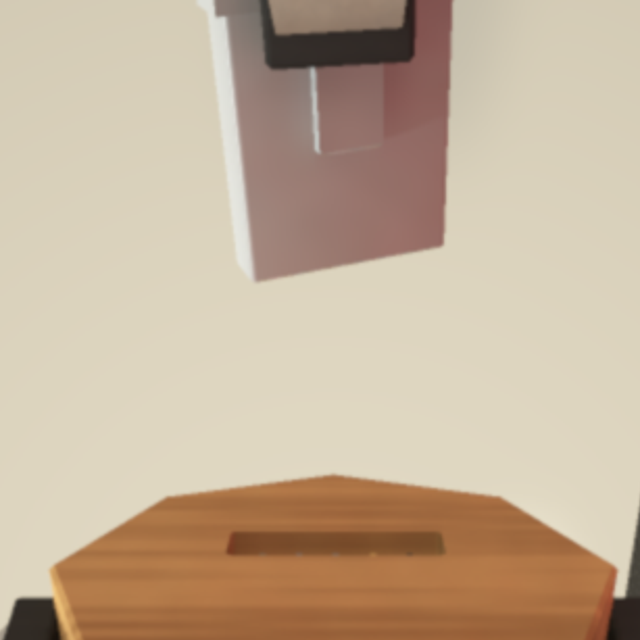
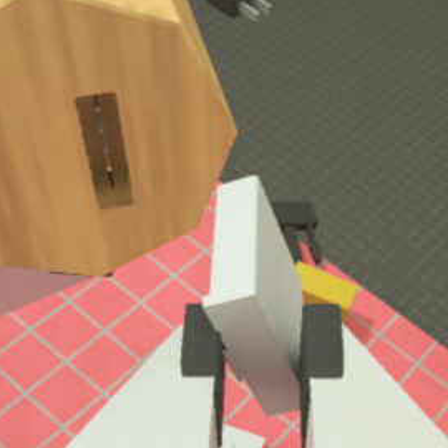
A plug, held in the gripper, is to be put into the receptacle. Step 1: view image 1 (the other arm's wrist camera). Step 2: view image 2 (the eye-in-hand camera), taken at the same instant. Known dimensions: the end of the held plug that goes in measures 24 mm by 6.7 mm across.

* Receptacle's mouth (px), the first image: (335, 542)
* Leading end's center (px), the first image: (341, 255)
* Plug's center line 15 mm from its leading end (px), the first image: (335, 111)
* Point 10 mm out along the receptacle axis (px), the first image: (336, 455)
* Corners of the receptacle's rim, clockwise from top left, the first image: (231, 531), (440, 531), (446, 555), (225, 555)
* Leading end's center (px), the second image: (262, 237)
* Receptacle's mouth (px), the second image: (106, 155)
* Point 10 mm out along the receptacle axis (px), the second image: (113, 189)
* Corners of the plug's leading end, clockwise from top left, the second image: (216, 185), (257, 173), (302, 282), (266, 291)
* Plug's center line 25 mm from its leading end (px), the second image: (261, 350)
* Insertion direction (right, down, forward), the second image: [-0.23, -0.78, 0.58]
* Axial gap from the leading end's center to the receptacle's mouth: 27 mm
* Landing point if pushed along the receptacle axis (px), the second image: (226, 139)
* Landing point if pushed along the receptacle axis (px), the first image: (340, 478)
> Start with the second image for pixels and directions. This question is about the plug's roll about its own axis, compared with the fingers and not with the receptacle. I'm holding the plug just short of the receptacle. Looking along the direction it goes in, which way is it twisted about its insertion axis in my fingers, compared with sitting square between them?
Counterclockwise
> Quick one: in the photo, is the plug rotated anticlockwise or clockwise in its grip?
It's rotated anticlockwise in its grip.
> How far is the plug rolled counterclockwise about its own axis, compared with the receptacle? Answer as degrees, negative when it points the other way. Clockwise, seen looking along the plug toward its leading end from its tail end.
19
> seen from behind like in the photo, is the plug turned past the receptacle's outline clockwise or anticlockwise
anticlockwise
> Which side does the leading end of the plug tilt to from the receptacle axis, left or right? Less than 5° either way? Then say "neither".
Right
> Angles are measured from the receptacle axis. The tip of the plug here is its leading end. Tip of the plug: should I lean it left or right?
Left.
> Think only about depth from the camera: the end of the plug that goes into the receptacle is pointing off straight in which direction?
Away from the camera
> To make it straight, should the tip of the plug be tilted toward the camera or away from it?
The tip should be tilted 5° toward the camera.
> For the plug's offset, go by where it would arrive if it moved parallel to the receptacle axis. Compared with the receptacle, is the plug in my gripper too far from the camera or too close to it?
It's too far from the camera.
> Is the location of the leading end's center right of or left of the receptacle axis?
Right
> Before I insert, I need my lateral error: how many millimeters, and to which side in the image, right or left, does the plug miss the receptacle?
22 mm, right
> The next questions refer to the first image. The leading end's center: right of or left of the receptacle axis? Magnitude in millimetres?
Right, 1 mm
